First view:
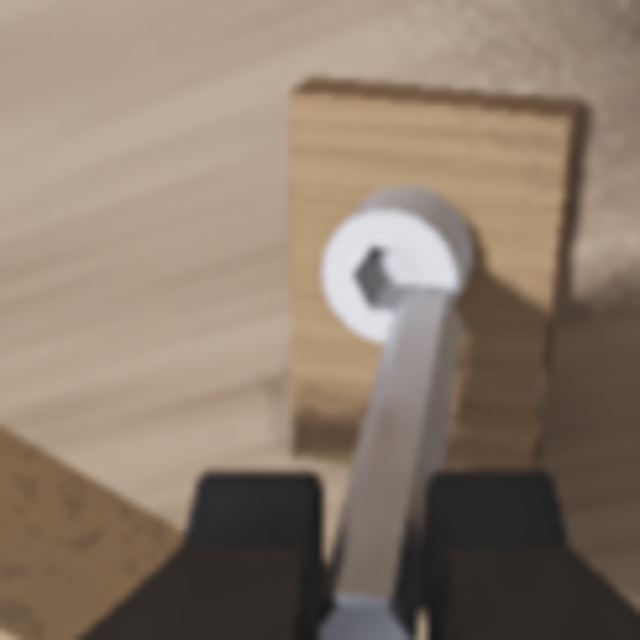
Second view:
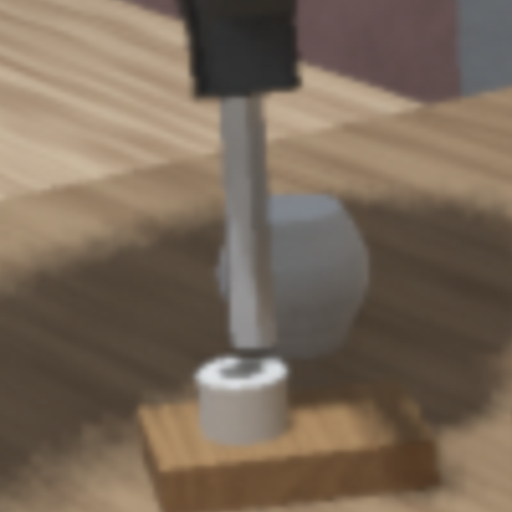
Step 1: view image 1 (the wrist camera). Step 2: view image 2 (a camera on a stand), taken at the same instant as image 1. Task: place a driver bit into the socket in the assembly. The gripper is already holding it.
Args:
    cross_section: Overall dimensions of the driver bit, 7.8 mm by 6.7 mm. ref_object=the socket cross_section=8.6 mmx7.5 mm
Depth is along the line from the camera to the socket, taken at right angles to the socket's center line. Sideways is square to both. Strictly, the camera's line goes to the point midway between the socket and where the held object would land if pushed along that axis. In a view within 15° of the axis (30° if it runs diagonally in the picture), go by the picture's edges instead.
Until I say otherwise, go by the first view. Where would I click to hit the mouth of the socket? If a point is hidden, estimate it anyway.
[388, 280]
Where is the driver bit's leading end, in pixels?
[426, 320]
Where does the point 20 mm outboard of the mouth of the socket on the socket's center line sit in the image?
[340, 353]
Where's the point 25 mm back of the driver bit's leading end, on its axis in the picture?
[404, 433]
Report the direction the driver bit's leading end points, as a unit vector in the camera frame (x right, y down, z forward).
[0.12, -0.55, 0.83]
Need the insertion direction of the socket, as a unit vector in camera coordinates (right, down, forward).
[0.23, -0.51, 0.83]
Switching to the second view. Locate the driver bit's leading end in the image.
[254, 346]
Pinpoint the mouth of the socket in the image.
[241, 371]
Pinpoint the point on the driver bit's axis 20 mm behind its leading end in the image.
[248, 227]
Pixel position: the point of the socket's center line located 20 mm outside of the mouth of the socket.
[234, 255]
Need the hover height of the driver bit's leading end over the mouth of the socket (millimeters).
2.5 mm
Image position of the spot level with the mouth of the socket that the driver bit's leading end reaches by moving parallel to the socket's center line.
[255, 360]
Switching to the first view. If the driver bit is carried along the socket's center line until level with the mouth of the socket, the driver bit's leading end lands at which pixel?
[431, 311]
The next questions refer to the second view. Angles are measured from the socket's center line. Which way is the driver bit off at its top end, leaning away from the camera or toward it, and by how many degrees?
Away from the camera, 7°
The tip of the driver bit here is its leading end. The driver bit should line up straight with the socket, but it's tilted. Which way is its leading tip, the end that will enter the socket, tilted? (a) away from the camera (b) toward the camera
b
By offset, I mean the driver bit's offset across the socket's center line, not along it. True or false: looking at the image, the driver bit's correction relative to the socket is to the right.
False
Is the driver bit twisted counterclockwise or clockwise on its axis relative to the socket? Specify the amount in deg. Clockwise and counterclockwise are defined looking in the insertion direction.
Counterclockwise, 2°
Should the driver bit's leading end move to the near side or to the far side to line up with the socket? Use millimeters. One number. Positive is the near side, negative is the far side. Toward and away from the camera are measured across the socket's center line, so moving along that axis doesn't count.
5.2
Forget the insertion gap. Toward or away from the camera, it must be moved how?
Toward the camera
